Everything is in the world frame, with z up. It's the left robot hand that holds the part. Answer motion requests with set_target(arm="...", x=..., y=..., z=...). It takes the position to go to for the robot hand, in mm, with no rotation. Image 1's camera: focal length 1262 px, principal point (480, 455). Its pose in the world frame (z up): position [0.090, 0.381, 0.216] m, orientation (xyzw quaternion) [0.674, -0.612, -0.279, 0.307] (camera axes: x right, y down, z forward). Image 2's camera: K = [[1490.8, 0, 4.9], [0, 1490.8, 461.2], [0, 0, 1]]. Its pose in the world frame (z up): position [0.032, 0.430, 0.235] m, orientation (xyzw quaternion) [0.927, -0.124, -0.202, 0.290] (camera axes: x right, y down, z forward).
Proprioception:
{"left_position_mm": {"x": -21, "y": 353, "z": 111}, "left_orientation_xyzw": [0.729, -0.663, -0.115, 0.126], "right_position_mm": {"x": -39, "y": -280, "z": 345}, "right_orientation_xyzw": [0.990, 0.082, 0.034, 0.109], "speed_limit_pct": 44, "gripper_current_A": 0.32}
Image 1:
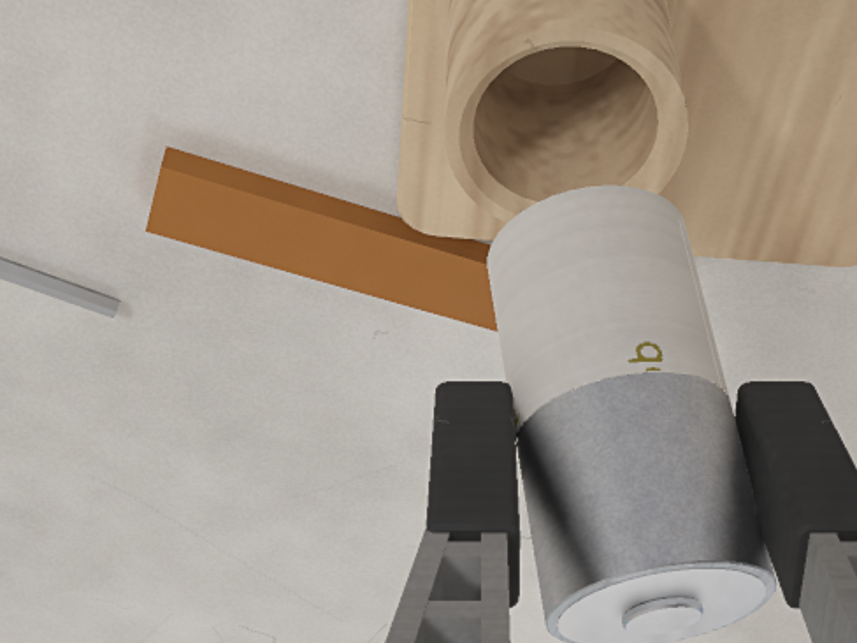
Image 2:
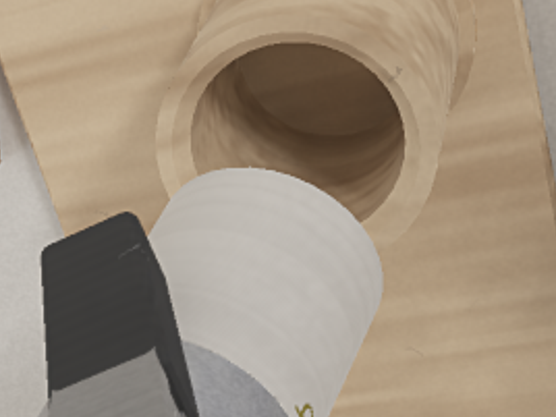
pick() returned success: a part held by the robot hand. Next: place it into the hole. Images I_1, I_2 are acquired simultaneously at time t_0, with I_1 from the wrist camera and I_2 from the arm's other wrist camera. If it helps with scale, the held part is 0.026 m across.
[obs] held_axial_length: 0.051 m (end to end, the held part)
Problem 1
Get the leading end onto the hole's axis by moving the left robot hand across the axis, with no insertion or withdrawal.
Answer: set_target(arm="left", x=-22, y=354, z=111)
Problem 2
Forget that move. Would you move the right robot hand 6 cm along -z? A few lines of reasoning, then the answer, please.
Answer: Now at {"x": -39, "y": -280, "z": 345}
Move by {"x": 0, "y": 0, "z": -60}
x: -39 + 0 = -39
y: -280 + 0 = -280
z: 345 - 60 = 285
So: set_target(arm="right", x=-39, y=-280, z=285)
